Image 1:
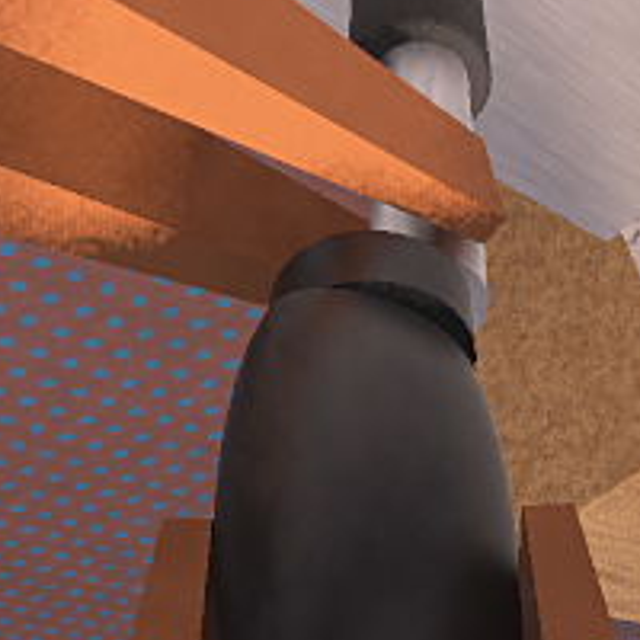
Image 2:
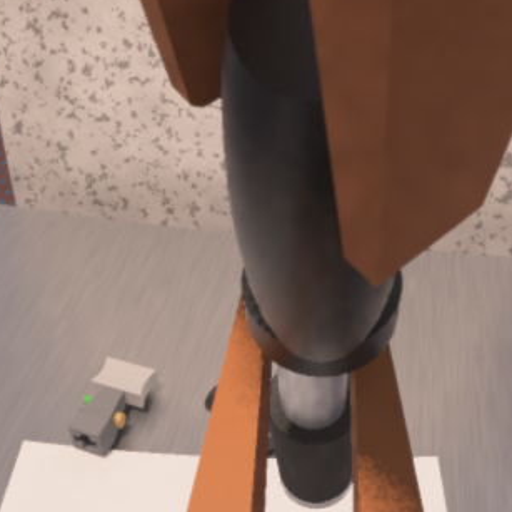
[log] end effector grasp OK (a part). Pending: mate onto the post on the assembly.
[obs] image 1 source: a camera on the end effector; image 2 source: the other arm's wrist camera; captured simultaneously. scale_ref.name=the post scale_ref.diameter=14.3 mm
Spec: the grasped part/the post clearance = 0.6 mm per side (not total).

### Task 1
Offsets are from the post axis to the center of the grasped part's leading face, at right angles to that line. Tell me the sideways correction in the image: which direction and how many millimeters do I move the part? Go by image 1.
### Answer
Right, 6.7 mm
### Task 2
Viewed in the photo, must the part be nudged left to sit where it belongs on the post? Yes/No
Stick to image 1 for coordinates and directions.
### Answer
No
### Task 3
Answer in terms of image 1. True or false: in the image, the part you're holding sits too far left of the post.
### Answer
True
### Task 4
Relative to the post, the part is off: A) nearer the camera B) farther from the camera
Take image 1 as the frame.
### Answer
A
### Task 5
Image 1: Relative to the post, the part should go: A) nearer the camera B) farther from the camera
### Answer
B
